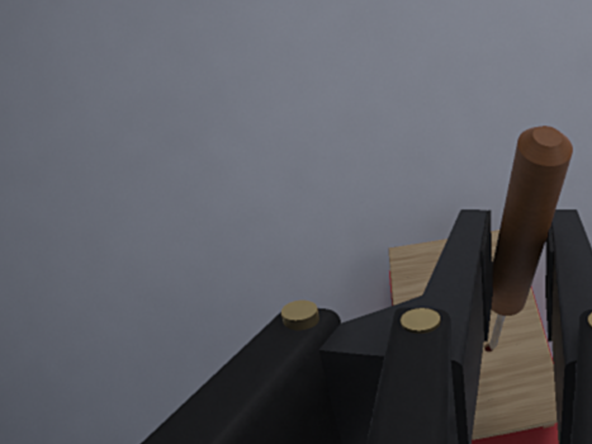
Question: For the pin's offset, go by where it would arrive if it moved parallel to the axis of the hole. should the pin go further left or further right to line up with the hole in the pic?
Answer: further left
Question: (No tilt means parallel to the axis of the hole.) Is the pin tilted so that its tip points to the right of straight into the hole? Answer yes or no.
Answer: no
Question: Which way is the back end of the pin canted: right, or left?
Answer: It's canted right.
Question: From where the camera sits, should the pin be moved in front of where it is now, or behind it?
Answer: behind
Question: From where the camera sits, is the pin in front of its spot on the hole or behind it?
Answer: in front
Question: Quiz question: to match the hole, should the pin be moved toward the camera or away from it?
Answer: Away from it
